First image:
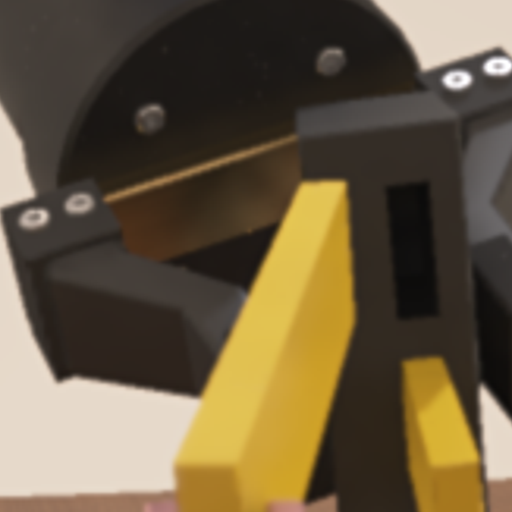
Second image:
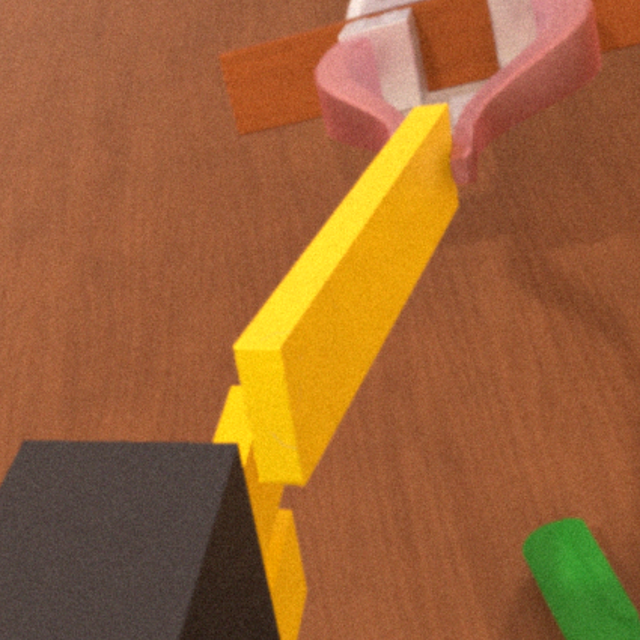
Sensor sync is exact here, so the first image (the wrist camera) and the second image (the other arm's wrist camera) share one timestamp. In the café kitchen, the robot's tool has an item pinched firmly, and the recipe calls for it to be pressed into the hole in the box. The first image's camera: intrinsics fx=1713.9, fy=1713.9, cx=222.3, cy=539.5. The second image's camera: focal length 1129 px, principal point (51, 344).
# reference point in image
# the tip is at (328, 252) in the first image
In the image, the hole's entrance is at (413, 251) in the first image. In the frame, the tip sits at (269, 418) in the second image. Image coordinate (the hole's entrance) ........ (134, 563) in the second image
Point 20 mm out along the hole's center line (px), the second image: (176, 448)
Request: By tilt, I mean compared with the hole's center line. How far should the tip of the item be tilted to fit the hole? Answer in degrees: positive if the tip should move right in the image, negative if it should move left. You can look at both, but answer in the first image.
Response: -7°
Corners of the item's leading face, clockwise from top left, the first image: (302, 183), (345, 181), (353, 319), (312, 321)
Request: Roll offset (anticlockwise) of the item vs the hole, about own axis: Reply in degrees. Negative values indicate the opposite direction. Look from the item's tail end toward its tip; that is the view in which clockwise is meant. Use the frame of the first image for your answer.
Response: -2
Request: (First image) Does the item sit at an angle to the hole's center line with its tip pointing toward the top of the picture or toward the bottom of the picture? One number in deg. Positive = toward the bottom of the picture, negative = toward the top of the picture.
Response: -8
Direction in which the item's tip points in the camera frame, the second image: [-0.47, 0.47, -0.75]
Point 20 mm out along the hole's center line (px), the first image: (422, 275)
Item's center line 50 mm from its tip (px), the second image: (377, 248)
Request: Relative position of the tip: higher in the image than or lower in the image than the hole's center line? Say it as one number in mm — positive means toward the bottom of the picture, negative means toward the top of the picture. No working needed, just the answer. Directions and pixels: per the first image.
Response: -3
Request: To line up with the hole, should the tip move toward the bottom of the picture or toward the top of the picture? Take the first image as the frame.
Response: Down
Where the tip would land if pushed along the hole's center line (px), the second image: (235, 539)
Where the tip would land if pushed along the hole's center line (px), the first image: (325, 230)
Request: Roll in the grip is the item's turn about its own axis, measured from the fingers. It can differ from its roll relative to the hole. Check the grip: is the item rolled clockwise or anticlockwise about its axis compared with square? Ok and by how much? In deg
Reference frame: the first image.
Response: Anticlockwise, 5°
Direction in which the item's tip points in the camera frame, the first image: [0.16, -0.45, 0.88]
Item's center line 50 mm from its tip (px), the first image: (278, 390)
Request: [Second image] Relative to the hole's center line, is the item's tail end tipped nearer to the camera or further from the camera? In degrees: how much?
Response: Further, 3°
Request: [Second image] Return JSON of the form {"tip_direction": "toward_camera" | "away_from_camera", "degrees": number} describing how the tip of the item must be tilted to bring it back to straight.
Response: {"tip_direction": "away_from_camera", "degrees": 3}
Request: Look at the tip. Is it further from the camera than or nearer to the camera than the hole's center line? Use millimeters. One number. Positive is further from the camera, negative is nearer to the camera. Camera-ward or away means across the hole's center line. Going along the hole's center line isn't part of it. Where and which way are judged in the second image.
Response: -9
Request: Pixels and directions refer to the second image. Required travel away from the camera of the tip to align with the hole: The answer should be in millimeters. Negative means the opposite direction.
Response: 9
